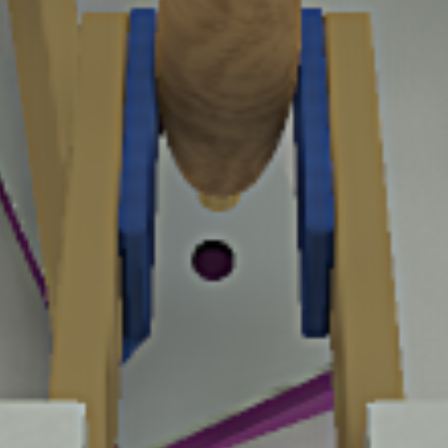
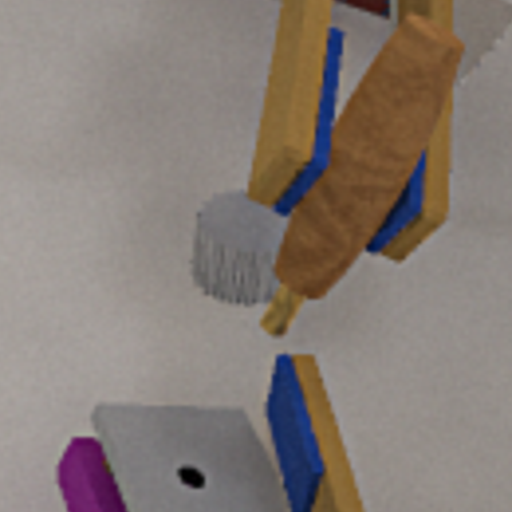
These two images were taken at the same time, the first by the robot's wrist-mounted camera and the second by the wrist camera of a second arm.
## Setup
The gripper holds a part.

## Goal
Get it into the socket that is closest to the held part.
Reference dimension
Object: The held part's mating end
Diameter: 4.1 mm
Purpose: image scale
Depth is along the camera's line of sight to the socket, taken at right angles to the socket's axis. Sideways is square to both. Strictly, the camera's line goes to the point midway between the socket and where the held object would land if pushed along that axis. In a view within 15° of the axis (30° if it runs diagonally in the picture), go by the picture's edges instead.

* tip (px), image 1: [219, 191]
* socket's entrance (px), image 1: [213, 260]
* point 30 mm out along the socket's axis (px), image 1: [211, 152]
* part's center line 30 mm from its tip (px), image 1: [227, 50]
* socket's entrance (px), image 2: [191, 477]
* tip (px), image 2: [272, 327]
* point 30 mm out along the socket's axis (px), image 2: [284, 332]
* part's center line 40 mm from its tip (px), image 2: [408, 83]
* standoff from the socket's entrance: 28.1 mm
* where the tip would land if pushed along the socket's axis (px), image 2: [188, 461]
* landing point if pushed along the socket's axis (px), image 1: [219, 288]

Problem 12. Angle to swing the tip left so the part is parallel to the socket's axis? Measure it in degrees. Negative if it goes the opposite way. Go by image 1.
-1

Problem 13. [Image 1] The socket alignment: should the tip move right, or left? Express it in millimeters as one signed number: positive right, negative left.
-0.7

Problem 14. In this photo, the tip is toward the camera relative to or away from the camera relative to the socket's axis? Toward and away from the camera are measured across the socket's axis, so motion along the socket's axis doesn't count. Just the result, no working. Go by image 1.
toward

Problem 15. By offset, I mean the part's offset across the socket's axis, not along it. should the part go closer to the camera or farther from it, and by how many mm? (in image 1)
farther from the camera, 3.1 mm

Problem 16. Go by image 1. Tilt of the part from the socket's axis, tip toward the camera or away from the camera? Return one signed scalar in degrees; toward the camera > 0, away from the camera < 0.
1

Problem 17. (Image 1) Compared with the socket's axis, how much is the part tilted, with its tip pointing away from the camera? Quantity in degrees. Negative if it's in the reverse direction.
-1
